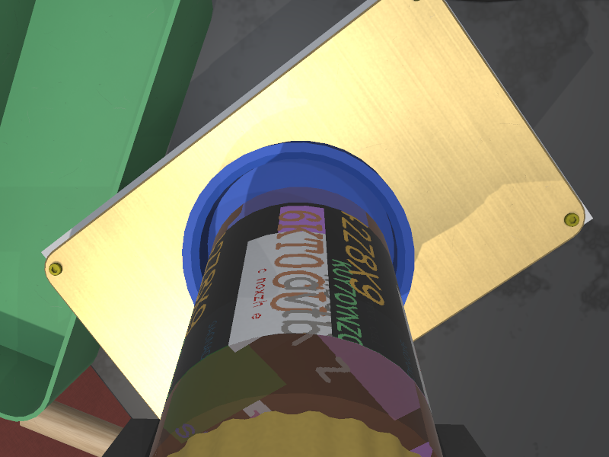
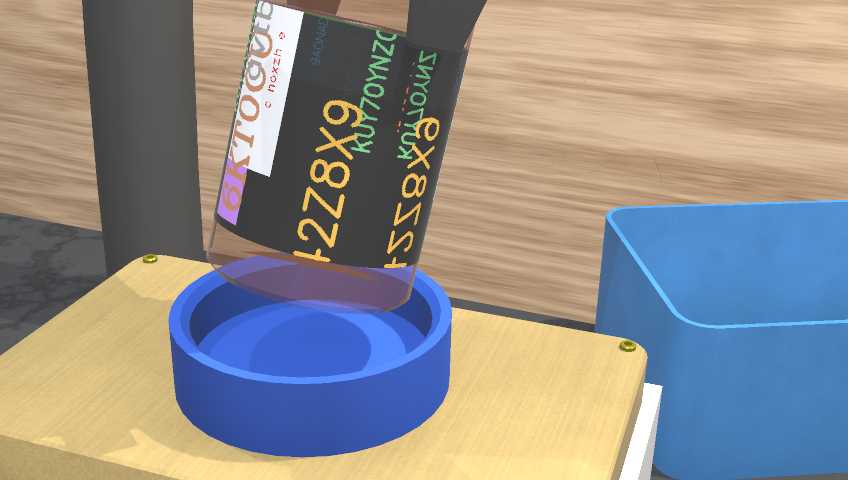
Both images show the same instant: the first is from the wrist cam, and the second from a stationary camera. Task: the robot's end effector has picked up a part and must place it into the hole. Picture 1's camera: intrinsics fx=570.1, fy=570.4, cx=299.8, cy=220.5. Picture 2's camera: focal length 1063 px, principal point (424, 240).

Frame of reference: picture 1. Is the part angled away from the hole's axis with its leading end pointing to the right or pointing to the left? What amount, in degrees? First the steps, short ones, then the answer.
Leading end at (300, 265)
50 mm back along its center line: (297, 397)
If it were straight, that would be at (282, 330)
The difference has a component of 14.2 px to the right
At about 5.16 px/mm, that's 14.2 / 5.16 = 2.8 mm
Its tail end leans asin(2.8 / 50) = 3° that way, so its leading end points to the left
So: 3° left
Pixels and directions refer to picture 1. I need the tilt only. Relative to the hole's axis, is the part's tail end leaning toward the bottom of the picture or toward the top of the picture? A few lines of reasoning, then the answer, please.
Leading end at (300, 265)
50 mm back along its center line: (297, 397)
If it were straight, that would be at (282, 330)
The difference has a component of 71.5 px toward the bottom of the picture
At about 4.89 px/mm, that's 71.5 / 4.89 = 14.6 mm
Its tail end leans asin(14.6 / 50) = 17° that way, so its leading end points toward the top of the picture
So: Down
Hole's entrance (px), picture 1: (296, 260)
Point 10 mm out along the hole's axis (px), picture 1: (294, 268)
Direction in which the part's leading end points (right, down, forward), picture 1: [0.01, -0.45, 0.89]
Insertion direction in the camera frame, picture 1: [0.07, -0.17, 0.98]
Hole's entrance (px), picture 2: (311, 308)
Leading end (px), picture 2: (308, 280)
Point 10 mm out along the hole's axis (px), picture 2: (310, 271)
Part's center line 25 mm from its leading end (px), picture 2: (330, 179)
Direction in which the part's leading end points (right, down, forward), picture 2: [-0.23, 0.95, 0.20]
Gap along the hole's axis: 6.8 mm
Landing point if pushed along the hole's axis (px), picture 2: (308, 306)
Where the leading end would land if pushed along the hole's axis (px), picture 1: (301, 260)
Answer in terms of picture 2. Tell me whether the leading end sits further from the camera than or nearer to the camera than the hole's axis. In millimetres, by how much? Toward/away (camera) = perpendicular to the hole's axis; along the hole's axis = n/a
1.2 mm further
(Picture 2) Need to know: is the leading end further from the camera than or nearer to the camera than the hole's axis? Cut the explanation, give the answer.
Further
